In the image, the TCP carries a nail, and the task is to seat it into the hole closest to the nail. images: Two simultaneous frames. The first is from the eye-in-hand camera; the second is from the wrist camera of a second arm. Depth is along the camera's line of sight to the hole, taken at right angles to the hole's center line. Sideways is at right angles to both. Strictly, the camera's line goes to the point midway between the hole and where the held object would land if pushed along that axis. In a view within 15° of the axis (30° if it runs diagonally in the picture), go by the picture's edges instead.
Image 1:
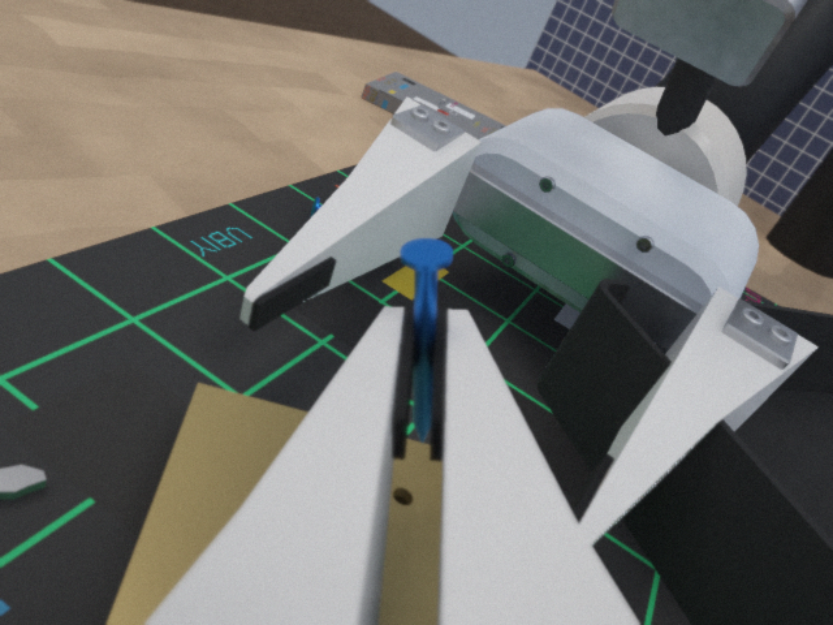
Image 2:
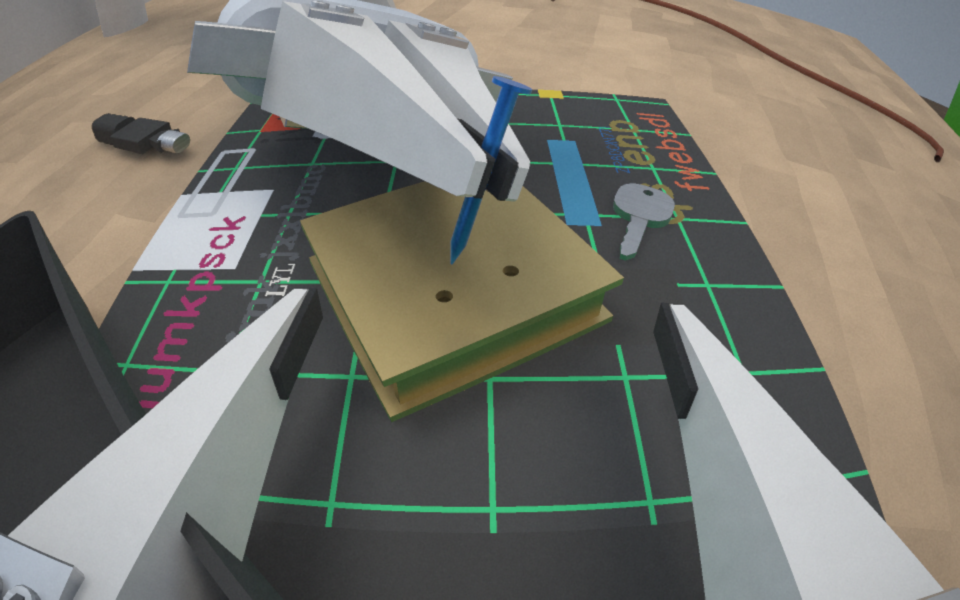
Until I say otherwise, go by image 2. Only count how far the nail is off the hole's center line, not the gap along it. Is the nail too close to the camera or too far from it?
Too close

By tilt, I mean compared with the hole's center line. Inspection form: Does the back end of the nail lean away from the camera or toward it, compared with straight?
The back end leans 12° away from the camera.

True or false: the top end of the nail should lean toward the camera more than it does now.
True

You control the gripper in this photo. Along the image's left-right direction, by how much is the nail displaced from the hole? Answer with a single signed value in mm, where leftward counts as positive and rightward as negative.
-1.9 mm

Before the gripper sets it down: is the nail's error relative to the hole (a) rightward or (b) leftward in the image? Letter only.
a

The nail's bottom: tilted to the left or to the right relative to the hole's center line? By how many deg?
17° left

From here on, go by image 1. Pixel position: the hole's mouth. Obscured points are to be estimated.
x=402, y=496

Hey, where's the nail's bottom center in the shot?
x=422, y=442

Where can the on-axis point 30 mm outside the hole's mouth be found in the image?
x=466, y=382

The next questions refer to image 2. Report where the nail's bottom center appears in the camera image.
x=451, y=263

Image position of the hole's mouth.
x=444, y=296

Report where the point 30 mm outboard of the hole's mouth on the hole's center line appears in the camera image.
x=440, y=190

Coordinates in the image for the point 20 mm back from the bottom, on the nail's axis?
x=479, y=181

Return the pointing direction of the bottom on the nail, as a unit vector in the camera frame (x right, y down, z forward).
[-0.30, 0.81, 0.50]

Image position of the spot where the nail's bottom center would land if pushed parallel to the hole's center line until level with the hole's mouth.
x=452, y=302

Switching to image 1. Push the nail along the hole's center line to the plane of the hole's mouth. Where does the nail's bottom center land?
x=399, y=484
